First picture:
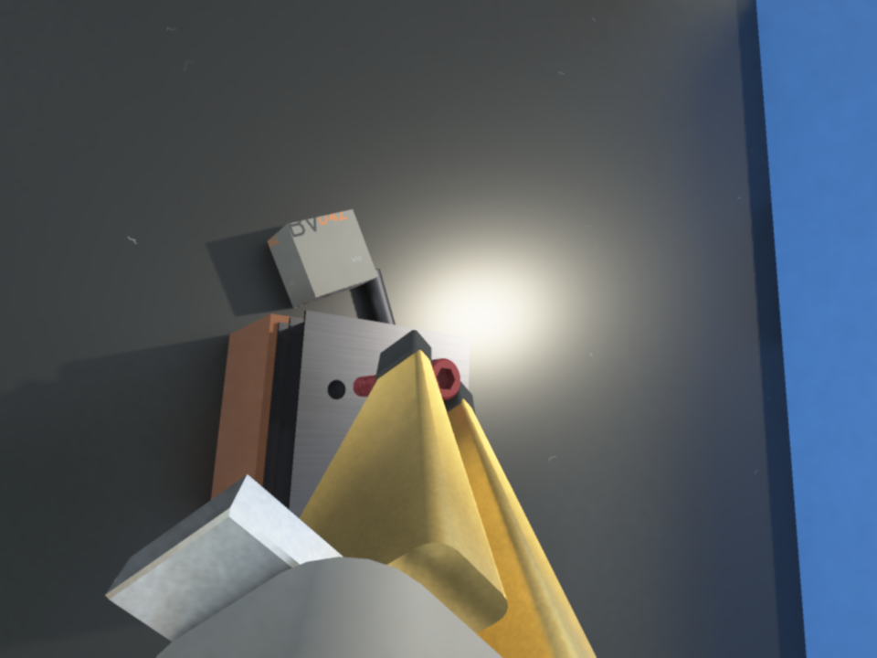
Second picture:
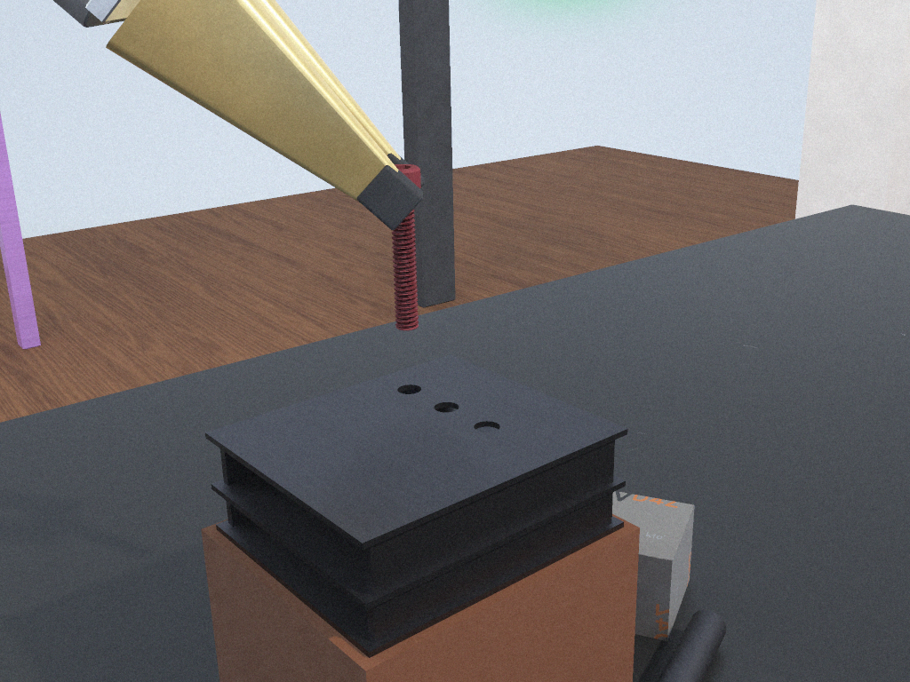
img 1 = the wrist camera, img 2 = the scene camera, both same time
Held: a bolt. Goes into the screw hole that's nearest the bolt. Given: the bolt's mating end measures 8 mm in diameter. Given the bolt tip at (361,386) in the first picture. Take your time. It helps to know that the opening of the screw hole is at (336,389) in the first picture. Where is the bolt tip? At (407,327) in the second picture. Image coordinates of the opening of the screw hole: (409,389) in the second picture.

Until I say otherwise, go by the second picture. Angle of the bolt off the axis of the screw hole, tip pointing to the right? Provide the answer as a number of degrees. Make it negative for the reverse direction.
0
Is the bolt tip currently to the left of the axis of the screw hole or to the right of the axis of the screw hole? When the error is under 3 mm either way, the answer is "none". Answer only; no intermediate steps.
none
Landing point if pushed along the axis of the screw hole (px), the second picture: (409,389)
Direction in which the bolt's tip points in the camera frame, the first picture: [-0.58, 0.14, 0.80]
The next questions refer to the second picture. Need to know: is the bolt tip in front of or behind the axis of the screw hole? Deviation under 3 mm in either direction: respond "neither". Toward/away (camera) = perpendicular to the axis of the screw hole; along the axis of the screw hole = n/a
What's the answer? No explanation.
neither
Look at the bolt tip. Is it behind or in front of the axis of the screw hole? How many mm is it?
0 mm
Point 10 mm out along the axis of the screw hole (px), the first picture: (347,388)
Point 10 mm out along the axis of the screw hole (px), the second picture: (408,362)
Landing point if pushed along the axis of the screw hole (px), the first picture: (336,389)
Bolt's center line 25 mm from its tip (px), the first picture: (395,383)
